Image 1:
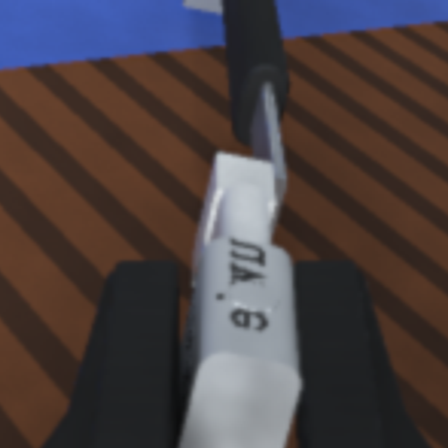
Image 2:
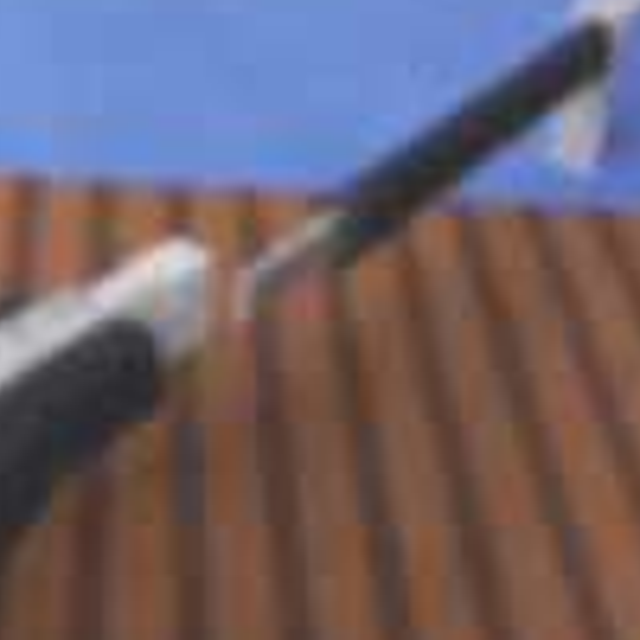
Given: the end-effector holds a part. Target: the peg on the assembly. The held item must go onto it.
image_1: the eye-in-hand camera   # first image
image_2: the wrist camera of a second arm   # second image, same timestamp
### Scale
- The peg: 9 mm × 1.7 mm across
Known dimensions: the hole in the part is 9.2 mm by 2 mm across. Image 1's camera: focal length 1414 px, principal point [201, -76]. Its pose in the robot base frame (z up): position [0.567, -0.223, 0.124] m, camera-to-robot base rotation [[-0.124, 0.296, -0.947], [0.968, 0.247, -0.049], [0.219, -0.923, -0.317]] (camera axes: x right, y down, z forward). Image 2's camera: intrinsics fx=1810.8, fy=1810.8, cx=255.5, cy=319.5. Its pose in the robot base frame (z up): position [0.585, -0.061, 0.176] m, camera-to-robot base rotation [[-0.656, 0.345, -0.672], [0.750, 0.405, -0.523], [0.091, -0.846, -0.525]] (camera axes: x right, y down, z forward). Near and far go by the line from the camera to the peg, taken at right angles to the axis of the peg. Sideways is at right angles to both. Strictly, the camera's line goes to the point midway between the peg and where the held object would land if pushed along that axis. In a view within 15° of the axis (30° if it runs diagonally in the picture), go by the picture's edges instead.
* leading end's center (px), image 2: [190, 288]
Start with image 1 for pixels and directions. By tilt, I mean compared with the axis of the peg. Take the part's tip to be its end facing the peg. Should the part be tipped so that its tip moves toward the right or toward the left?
Its tip should move toward the left.
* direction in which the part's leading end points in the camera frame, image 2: [0.57, -0.39, 0.72]
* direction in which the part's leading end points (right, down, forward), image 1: [0.02, -0.32, 0.95]
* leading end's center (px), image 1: [233, 205]
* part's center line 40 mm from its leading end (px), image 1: [234, 396]
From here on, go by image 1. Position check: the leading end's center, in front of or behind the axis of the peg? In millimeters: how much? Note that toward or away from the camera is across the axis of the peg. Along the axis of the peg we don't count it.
in front, 4.0 mm
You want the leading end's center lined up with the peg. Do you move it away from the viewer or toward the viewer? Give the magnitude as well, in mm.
away, 4.0 mm
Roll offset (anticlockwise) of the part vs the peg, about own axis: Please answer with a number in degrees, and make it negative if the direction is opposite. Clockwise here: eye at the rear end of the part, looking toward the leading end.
+1
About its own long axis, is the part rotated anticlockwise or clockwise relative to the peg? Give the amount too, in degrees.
anticlockwise, 1°
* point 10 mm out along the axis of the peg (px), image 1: [279, 246]
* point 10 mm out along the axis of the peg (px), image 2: [206, 326]
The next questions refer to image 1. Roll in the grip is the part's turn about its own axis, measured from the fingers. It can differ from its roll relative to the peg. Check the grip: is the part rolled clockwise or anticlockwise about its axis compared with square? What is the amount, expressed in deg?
clockwise, 13°
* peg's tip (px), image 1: [274, 206]
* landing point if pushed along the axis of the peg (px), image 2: [208, 275]
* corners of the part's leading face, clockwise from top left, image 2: [173, 238], [213, 255], [206, 338], [167, 320]
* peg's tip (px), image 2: [241, 300]
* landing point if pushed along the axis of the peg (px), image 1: [231, 185]
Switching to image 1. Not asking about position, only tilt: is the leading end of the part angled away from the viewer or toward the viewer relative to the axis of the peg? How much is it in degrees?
away, 1°
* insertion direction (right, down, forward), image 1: [-0.02, -0.33, 0.94]
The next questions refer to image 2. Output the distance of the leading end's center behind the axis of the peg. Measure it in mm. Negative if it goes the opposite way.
+2.7
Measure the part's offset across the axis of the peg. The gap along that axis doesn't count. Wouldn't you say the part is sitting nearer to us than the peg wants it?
No
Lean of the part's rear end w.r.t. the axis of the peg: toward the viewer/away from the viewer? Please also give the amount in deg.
away, 1°
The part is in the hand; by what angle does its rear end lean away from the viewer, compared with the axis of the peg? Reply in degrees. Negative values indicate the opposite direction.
+1
